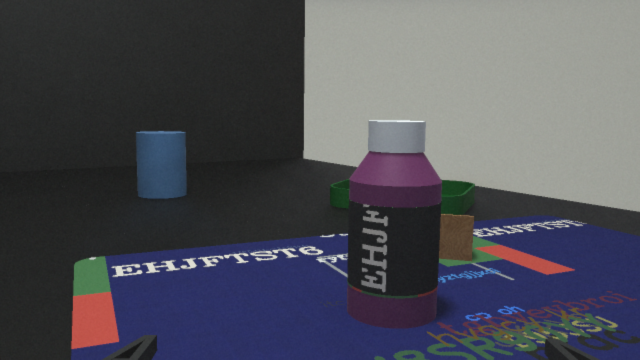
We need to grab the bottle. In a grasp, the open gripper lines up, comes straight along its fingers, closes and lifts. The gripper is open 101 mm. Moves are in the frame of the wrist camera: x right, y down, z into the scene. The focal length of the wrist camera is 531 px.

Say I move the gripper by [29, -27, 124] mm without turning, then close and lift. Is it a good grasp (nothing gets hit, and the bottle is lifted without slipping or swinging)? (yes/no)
yes

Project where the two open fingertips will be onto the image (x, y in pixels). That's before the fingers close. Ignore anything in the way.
[292, 210] and [497, 212]

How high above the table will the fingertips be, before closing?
53 mm
